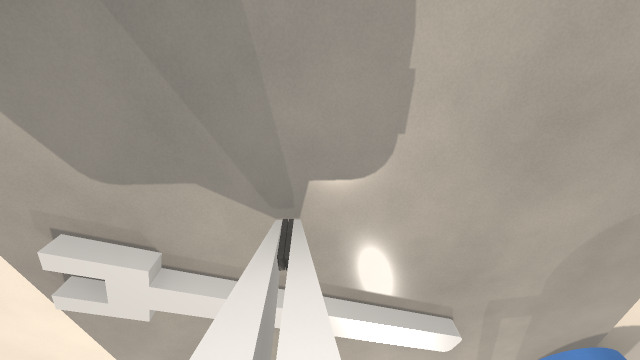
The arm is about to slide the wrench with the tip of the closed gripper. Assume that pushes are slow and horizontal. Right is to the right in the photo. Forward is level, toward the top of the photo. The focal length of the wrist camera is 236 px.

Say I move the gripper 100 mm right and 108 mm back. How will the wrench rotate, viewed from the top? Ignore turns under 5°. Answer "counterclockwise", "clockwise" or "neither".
clockwise

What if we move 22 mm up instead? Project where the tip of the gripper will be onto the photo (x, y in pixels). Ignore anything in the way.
(283, 269)

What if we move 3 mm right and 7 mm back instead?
(297, 236)
